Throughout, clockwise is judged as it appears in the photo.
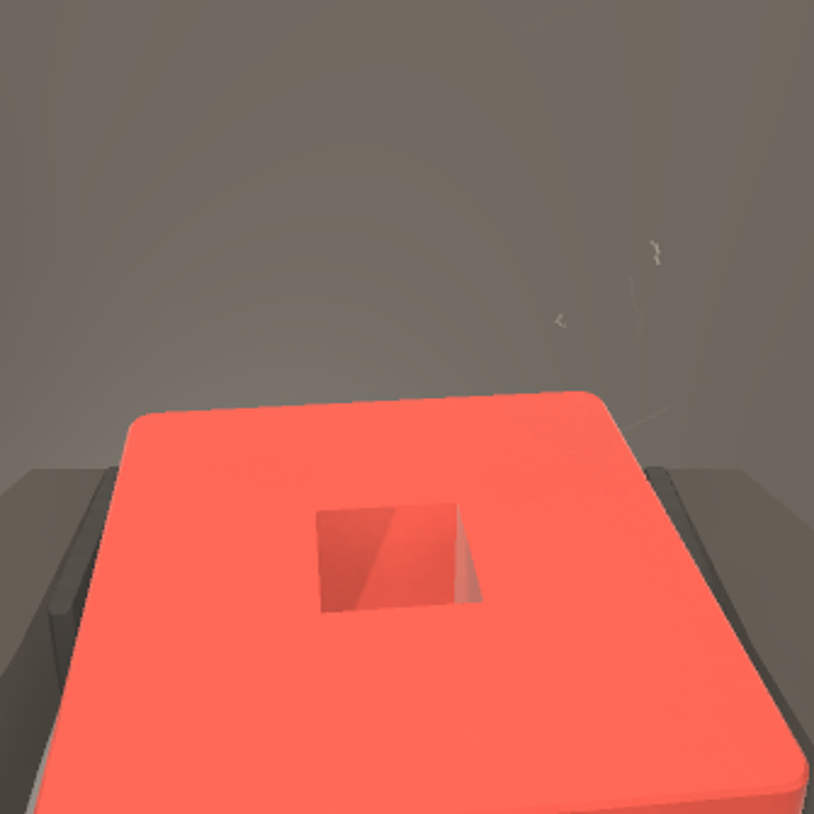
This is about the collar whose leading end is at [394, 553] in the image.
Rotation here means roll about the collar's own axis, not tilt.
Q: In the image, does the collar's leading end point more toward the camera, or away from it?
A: toward
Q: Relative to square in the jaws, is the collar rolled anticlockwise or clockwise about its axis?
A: anticlockwise
